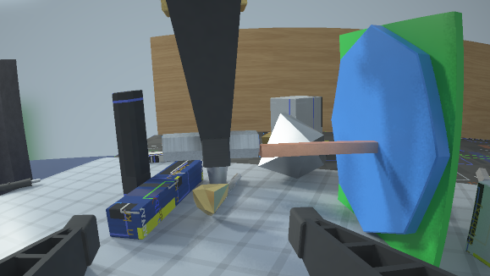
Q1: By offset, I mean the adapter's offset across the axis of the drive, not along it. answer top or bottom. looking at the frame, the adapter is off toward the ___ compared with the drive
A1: top
